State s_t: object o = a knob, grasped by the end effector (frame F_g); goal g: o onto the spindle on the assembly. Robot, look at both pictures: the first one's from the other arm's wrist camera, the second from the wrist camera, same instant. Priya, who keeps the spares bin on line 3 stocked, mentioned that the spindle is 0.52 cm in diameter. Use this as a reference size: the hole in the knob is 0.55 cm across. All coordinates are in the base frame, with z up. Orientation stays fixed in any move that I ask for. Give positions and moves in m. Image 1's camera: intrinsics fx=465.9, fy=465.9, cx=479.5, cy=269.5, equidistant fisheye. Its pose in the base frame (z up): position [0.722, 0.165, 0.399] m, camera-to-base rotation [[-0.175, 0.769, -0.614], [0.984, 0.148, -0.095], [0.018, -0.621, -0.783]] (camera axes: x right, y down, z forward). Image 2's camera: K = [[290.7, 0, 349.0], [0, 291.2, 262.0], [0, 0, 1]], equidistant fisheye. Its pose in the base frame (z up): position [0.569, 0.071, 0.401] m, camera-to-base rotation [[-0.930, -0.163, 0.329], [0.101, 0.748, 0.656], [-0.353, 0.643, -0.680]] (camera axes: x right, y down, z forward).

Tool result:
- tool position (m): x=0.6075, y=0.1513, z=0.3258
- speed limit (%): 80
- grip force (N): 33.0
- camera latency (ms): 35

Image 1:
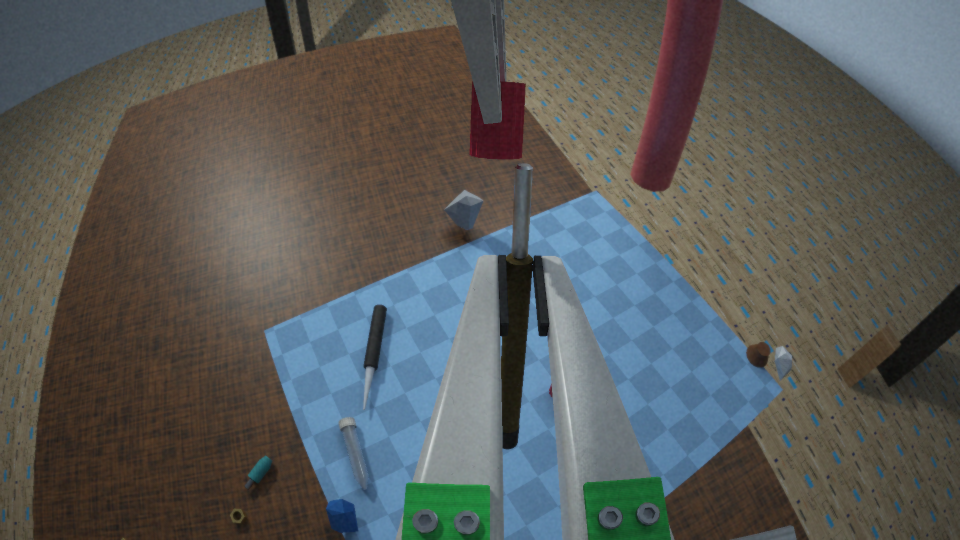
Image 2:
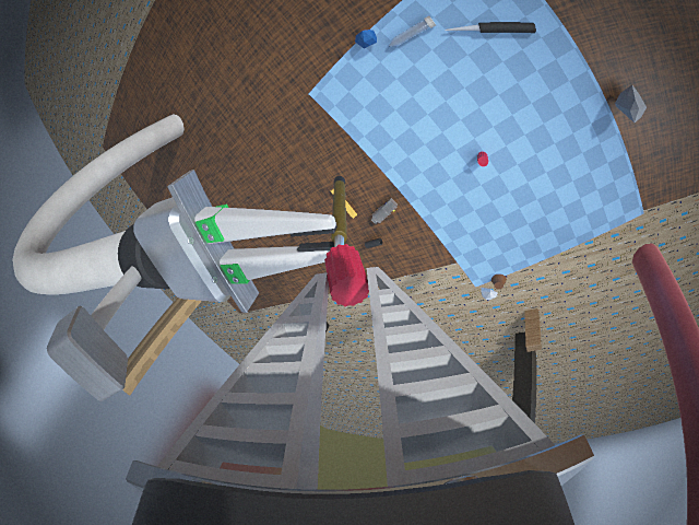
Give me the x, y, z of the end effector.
x=0.6075, y=0.1513, z=0.3258

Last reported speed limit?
80%

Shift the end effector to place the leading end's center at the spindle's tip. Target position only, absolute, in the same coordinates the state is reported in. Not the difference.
x=0.6101, y=0.1599, z=0.3260
